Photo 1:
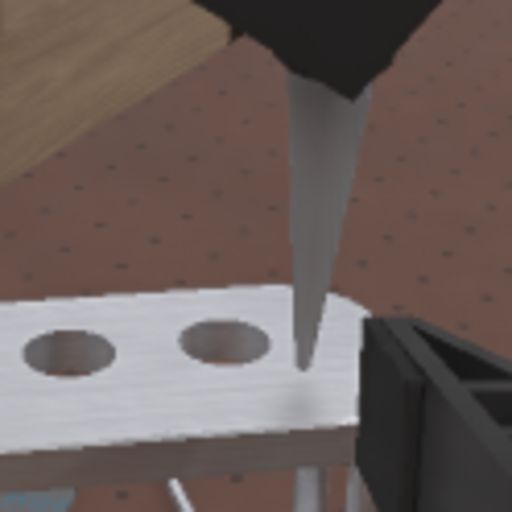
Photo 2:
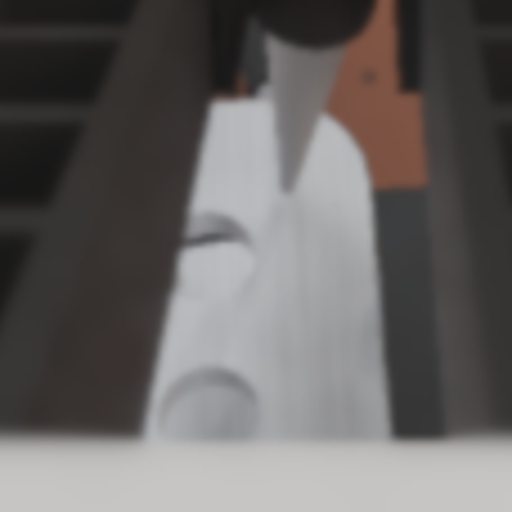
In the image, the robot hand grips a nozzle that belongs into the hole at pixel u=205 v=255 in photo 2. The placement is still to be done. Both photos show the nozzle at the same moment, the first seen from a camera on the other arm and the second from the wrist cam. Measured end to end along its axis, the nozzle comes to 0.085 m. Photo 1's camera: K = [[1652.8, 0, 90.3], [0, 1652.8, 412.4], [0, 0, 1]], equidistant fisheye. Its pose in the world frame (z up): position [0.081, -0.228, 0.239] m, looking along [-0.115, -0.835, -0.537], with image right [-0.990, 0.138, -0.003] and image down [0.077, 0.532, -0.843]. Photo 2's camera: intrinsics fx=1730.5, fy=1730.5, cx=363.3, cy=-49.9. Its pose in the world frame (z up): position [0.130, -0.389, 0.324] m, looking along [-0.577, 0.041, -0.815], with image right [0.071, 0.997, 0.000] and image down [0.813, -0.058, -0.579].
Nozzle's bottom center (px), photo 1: (302, 365)
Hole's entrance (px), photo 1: (224, 341)
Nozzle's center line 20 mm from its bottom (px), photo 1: (317, 222)
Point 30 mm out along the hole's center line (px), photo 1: (233, 116)
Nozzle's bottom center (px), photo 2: (287, 187)
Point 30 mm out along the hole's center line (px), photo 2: (184, 129)
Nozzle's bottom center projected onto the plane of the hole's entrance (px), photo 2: (287, 194)
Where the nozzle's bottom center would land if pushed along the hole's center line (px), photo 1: (301, 379)
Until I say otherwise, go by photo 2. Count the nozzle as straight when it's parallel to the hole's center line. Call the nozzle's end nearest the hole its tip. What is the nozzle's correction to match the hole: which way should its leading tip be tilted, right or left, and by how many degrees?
Right, 6 degrees
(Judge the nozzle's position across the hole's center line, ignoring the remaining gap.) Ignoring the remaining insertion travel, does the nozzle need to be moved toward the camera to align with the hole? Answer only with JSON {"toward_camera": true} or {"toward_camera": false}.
{"toward_camera": true}
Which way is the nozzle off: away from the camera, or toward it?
away
